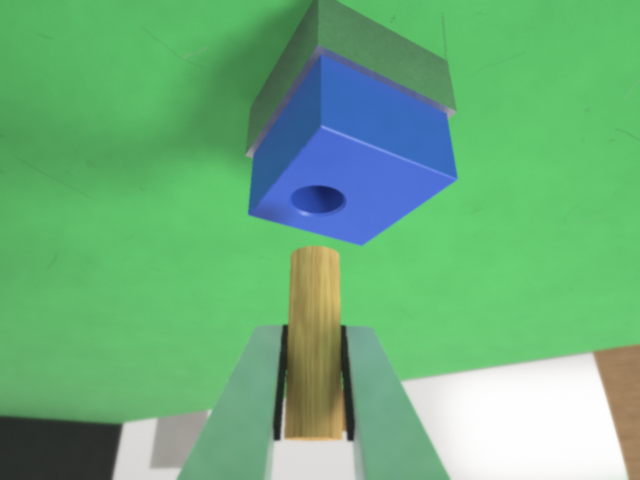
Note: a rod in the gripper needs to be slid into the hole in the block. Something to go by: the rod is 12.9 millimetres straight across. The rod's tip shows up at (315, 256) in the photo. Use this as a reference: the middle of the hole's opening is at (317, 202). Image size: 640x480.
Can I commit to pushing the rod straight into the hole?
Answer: Yes. It's lined up and straight, so push it straight in.
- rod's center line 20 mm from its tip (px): (314, 330)
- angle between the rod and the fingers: 35°
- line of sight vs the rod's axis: 65°
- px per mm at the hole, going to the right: 3.5
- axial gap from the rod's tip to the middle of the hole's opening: 17.4 mm
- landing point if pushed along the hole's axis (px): (315, 201)
